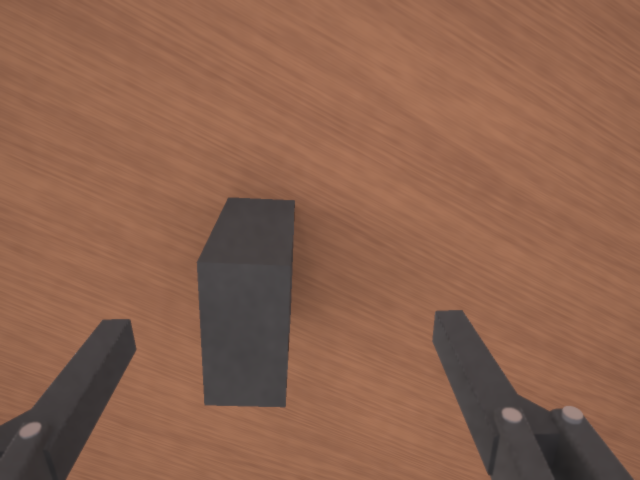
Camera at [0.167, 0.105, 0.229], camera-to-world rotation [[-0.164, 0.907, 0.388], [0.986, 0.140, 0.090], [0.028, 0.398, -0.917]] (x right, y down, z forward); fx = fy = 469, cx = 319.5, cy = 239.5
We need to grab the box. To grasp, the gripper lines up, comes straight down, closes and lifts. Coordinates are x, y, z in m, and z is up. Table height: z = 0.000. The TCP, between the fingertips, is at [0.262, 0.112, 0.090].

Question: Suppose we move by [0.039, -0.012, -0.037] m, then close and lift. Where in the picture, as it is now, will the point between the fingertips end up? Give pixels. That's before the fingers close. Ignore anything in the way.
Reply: [250, 352]

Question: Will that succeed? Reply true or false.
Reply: true

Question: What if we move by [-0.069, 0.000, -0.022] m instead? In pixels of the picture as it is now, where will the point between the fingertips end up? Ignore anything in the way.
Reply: [314, 124]

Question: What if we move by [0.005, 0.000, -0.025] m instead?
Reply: [285, 305]

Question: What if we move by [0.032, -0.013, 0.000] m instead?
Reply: [238, 397]

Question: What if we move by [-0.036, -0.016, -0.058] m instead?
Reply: [264, 180]

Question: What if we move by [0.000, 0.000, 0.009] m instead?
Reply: [283, 346]

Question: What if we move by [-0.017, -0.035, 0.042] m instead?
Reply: [147, 353]

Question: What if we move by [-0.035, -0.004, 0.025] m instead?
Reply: [283, 276]

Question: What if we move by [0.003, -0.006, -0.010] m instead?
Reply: [267, 320]
